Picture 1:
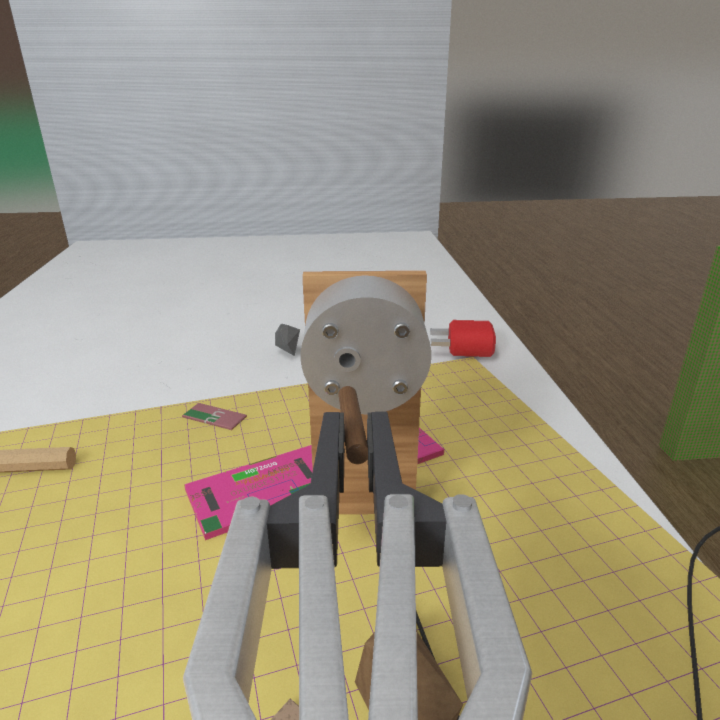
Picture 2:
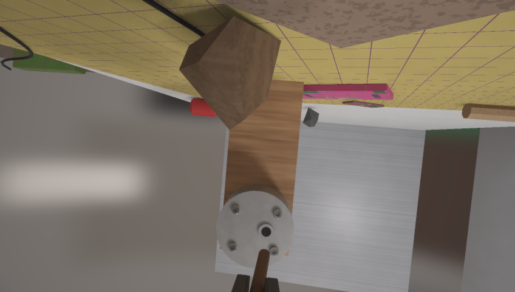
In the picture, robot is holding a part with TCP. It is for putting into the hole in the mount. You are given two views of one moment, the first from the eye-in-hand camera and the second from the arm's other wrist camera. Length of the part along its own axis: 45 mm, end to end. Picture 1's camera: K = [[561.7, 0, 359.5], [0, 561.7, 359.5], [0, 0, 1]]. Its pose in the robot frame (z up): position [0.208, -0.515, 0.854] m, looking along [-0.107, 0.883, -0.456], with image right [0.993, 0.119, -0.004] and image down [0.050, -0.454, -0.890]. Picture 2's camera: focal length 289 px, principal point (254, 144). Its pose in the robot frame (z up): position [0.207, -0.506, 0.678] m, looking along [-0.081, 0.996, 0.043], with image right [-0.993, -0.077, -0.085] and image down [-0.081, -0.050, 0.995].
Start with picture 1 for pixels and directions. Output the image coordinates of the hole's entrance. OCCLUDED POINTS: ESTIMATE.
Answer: (347, 360)

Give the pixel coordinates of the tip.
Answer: (347, 394)

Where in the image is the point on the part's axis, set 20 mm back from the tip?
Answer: (351, 417)

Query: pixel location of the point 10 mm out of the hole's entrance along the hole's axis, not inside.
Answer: (346, 371)

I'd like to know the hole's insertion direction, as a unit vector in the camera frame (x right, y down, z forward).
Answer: [-0.01, -0.46, 0.89]

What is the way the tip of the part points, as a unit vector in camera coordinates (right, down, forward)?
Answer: [-0.09, -0.33, 0.94]

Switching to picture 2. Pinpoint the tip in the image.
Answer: (264, 254)

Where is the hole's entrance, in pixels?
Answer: (266, 231)

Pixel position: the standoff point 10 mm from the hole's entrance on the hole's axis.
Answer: (265, 237)

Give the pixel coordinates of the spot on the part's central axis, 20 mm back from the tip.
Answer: (260, 274)

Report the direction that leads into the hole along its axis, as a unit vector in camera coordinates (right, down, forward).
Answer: [0.05, -0.04, 1.00]

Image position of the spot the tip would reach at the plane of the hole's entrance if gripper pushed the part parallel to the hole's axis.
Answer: (265, 235)

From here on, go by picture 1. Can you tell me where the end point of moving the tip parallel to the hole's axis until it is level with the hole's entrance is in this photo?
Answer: (348, 355)

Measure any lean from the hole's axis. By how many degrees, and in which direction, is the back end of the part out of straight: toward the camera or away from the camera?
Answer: 8°, toward the camera

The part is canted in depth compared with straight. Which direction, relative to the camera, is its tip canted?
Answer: Away from the camera

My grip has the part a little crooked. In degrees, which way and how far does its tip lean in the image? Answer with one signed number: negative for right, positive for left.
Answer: 4°

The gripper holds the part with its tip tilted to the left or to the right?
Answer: The tip is tilted to the left.

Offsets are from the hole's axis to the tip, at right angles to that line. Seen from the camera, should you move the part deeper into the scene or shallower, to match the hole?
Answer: Deeper

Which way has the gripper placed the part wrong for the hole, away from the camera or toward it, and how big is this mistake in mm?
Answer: Toward the camera, 2.4 mm.
